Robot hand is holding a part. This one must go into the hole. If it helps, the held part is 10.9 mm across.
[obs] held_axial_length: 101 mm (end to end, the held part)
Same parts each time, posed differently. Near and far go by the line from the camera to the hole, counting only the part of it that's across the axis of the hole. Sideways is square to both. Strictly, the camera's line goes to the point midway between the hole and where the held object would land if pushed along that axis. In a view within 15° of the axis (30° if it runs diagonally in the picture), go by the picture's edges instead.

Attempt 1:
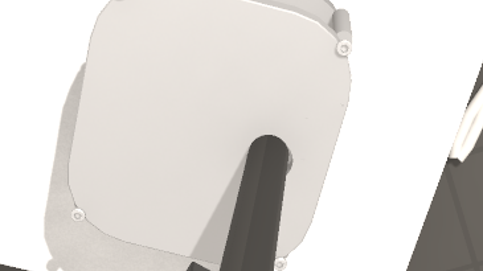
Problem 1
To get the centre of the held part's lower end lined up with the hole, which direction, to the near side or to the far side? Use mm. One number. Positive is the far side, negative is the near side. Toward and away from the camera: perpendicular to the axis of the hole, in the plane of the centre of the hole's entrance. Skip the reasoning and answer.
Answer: 2.8
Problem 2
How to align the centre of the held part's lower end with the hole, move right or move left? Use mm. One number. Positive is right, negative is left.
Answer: 0.4
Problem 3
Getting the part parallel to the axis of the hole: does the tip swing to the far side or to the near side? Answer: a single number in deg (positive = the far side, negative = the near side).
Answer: -3

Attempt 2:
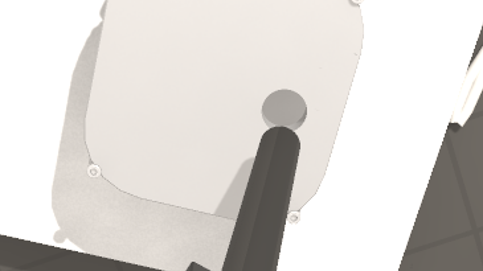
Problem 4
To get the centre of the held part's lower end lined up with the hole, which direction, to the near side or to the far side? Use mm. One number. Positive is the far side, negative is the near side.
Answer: -5.2
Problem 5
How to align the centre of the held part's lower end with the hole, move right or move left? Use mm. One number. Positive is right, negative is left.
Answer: 1.9
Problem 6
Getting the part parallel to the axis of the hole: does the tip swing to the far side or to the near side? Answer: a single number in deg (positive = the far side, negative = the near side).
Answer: 1

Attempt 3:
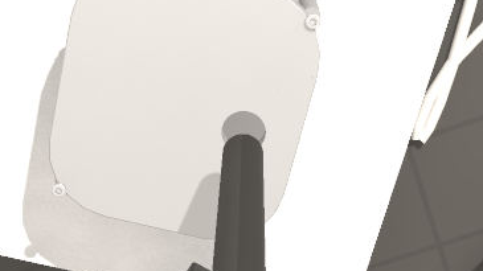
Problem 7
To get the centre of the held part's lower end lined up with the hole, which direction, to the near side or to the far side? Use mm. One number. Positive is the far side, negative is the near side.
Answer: 0.0
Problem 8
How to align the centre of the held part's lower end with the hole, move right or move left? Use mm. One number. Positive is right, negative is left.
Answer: 0.0
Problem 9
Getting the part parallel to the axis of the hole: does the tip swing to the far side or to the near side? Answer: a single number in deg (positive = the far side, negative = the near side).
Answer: 0

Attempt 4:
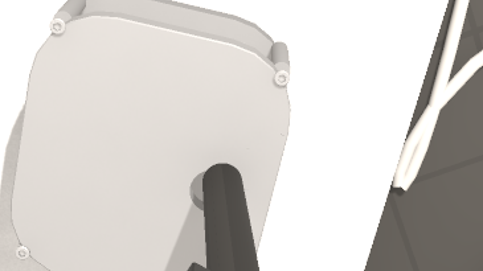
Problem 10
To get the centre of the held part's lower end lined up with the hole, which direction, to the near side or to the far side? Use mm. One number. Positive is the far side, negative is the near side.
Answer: 3.3
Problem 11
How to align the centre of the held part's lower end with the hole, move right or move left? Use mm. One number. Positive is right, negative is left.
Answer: -2.4
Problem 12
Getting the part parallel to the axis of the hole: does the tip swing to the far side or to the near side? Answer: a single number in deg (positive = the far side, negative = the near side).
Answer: -6

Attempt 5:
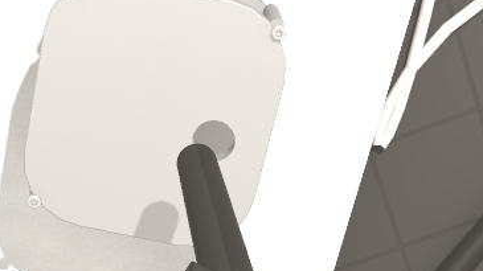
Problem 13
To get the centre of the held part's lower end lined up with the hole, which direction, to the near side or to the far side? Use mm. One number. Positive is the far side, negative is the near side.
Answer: 2.5
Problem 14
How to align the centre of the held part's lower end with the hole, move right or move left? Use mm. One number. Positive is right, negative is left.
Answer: 4.9
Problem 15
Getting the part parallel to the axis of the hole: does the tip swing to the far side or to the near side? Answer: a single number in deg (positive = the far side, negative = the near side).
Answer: -1

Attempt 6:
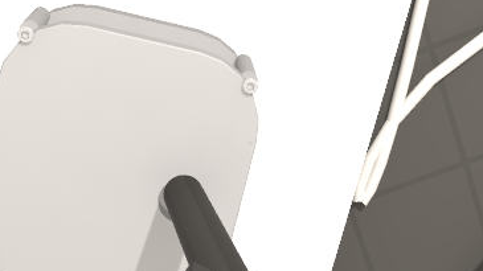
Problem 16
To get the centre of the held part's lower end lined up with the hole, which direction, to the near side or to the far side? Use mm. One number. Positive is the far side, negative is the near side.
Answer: 2.4
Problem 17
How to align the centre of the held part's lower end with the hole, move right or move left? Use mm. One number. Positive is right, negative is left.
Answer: -0.6
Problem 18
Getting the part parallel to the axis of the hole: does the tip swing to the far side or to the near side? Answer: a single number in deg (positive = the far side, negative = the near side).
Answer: -5

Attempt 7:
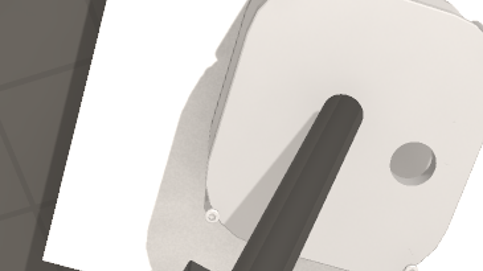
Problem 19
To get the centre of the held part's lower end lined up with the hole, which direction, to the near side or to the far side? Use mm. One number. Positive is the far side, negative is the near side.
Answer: 23.3
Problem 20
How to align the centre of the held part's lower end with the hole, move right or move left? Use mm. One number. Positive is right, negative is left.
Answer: 11.5
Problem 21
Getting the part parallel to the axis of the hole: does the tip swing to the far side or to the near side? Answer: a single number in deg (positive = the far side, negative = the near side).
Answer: 2

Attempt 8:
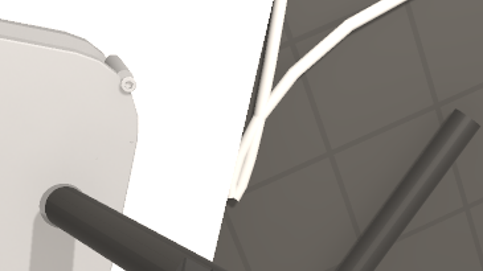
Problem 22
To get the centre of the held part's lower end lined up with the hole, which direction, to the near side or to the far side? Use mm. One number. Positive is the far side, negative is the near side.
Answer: 1.7
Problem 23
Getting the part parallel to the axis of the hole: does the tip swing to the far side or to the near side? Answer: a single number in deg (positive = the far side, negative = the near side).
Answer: -1
